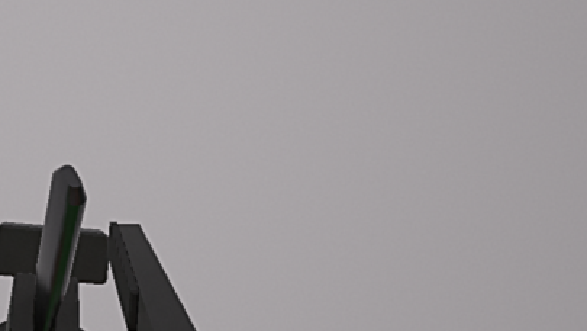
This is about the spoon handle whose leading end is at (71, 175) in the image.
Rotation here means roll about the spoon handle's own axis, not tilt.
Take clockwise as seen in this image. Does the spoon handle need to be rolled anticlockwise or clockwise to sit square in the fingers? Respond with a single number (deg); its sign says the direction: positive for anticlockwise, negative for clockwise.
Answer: -23
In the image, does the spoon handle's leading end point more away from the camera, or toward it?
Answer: toward
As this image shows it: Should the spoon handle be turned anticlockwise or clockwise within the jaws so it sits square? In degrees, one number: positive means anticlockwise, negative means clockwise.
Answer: -23
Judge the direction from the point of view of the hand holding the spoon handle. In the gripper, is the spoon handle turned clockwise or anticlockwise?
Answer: clockwise
